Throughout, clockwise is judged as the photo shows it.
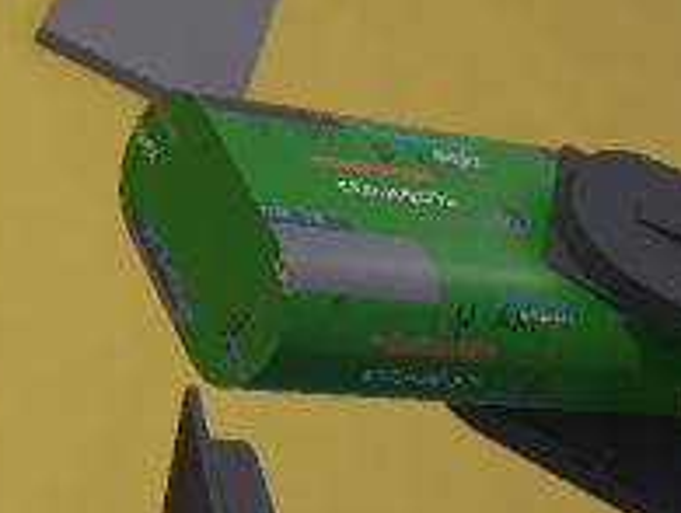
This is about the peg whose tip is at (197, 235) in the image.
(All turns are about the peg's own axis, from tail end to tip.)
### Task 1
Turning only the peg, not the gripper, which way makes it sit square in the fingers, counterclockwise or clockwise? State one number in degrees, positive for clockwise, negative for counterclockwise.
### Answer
8

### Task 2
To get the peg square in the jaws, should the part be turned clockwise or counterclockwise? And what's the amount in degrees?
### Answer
8 degrees clockwise
